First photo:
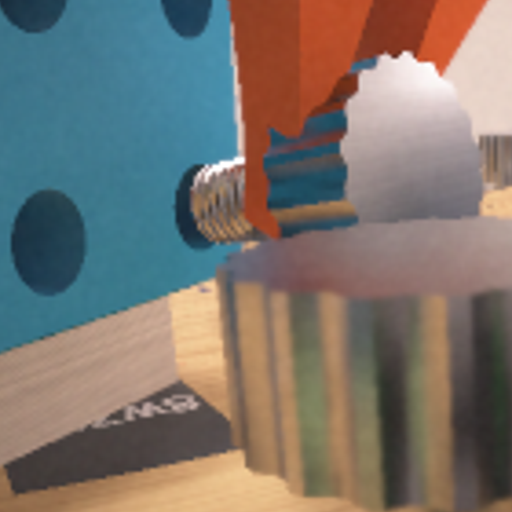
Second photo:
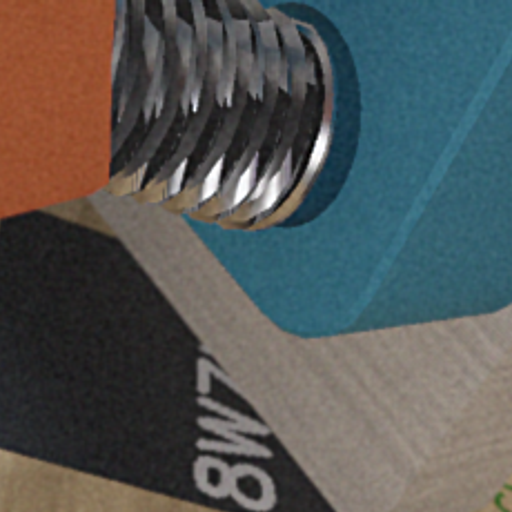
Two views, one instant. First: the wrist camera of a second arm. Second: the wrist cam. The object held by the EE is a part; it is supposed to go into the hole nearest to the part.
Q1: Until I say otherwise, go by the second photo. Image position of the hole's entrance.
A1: [284, 118]
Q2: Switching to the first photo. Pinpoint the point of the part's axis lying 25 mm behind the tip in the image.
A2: [293, 192]
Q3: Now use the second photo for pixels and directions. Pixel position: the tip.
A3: [274, 131]
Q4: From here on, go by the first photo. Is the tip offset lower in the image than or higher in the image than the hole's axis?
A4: Higher
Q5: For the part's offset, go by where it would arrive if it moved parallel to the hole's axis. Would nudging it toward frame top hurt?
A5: Yes
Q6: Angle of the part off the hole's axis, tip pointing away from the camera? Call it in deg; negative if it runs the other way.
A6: 13.8
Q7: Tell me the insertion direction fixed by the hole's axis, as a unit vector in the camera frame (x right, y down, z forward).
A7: [-0.90, 0.02, 0.43]
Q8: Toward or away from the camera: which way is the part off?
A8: Away from the camera
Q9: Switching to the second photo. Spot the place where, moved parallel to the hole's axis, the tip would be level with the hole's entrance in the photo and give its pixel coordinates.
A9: [301, 132]
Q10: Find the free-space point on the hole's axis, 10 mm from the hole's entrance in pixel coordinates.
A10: [207, 116]
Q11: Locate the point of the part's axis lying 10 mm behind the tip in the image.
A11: [189, 101]
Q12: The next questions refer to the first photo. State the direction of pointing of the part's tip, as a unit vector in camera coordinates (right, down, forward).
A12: [-0.77, 0.13, 0.62]
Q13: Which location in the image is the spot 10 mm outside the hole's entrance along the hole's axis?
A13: [235, 207]
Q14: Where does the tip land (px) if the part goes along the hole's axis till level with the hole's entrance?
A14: [207, 204]
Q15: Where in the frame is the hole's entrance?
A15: [200, 207]
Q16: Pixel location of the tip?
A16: [219, 204]
